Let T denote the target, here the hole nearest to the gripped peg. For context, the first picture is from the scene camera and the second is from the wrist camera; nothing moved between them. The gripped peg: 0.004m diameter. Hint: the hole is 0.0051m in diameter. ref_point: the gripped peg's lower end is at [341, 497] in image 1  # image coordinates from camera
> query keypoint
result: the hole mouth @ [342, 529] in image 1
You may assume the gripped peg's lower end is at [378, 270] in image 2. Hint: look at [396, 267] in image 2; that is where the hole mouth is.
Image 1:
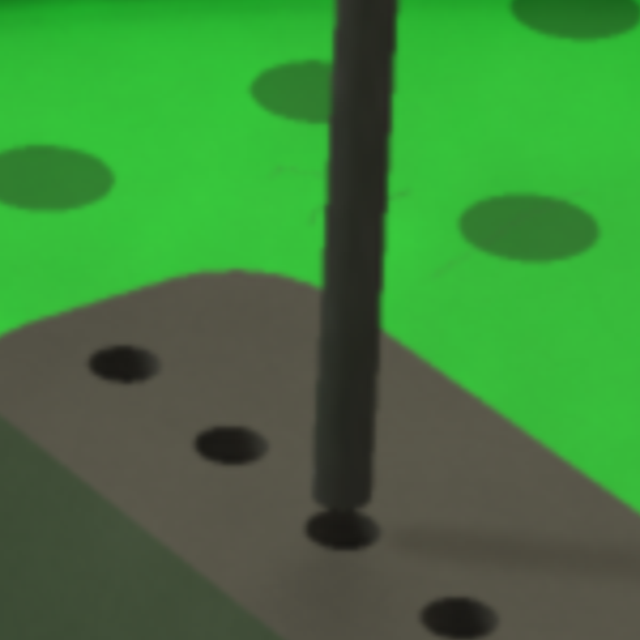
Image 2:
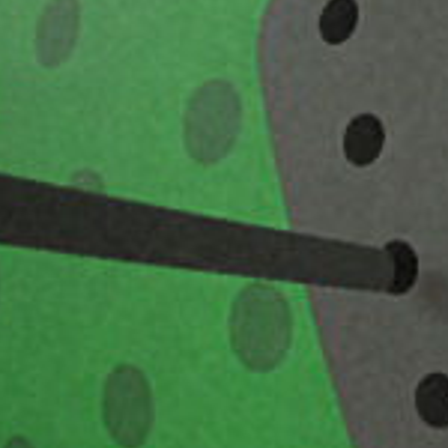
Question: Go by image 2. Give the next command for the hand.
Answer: It's lined up and straight, so push it straight in.
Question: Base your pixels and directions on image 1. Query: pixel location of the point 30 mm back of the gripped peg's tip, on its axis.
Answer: [362, 96]
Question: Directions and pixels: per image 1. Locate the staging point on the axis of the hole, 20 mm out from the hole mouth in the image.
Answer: [356, 267]
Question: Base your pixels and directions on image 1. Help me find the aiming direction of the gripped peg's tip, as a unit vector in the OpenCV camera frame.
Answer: [-0.01, 0.89, 0.46]
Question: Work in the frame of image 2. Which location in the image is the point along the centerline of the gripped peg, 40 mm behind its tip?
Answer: [71, 221]
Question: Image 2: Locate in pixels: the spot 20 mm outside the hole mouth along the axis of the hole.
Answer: [272, 248]
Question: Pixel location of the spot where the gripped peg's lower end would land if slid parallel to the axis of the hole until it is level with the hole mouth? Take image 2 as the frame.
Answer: [393, 272]
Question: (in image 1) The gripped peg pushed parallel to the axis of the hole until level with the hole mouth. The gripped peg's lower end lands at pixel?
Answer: [339, 533]
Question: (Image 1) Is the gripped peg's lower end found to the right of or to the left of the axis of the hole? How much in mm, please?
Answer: left, 0.2 mm
